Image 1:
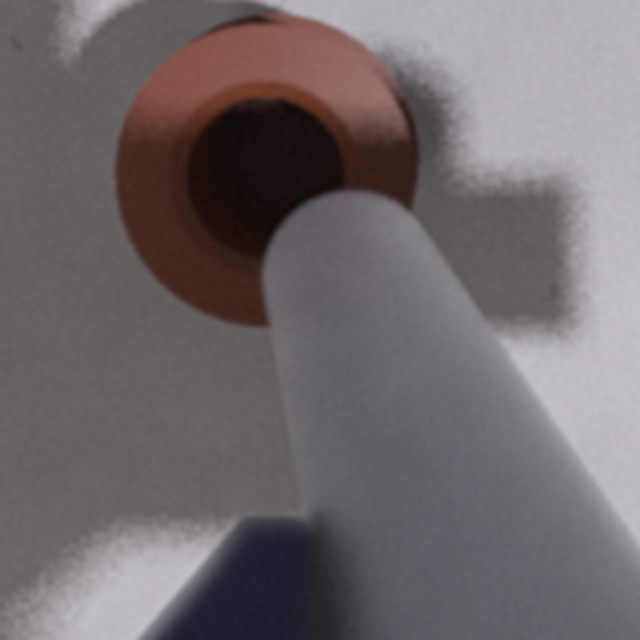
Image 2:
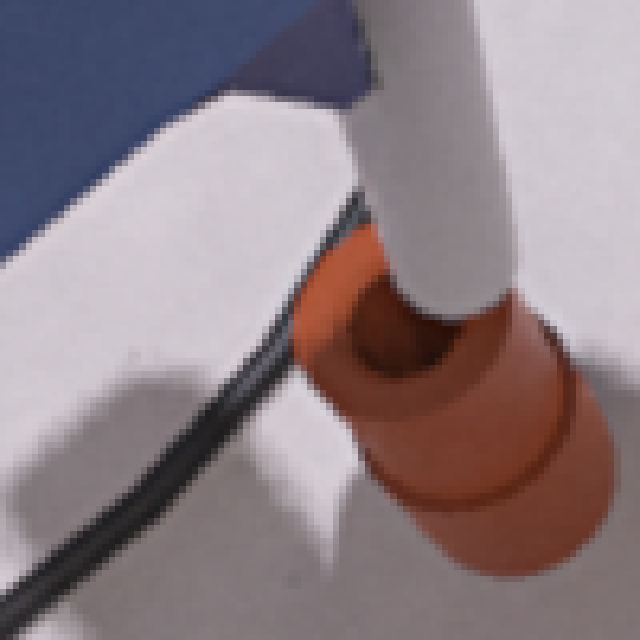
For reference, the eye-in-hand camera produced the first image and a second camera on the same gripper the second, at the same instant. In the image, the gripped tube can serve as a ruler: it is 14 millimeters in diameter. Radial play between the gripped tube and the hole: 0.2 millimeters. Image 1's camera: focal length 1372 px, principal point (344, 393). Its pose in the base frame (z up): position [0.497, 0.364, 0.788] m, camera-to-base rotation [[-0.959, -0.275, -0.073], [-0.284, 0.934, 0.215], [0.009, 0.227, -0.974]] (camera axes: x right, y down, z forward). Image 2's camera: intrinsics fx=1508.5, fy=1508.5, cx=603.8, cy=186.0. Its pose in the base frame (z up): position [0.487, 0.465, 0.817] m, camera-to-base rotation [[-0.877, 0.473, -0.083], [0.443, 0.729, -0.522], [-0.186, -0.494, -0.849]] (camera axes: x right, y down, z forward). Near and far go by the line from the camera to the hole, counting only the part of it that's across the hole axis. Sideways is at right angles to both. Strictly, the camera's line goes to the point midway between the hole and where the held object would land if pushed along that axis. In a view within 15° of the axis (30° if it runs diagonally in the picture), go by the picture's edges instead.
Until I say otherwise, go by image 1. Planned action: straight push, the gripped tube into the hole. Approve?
No. Tilt the gripped tube's tail end 5° left and 7° up in the image, pivoting on its leading end. Shift the gripped tube 7.4 mm left and 6.8 mm up in the image. Then push it straight in.
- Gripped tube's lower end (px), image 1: (350, 277)
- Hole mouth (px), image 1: (265, 179)
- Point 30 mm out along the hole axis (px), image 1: (244, 213)
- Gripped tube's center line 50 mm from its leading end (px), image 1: (464, 558)
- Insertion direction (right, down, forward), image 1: [-0.01, -0.23, 0.97]
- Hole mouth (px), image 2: (402, 314)
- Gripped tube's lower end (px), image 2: (456, 256)
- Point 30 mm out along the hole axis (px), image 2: (311, 186)
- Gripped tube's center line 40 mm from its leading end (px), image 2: (399, 47)
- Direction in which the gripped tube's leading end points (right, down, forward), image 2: [0.04, 0.48, 0.88]
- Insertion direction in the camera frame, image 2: [0.19, 0.49, 0.85]
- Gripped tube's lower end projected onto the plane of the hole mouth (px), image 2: (486, 306)
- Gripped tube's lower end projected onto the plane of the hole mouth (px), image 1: (348, 256)
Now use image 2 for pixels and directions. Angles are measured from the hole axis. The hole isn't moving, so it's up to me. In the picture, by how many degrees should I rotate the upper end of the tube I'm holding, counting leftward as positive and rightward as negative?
7°
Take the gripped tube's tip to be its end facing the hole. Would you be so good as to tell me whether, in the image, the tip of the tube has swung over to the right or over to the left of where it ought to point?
It has swung 7° over to the left.
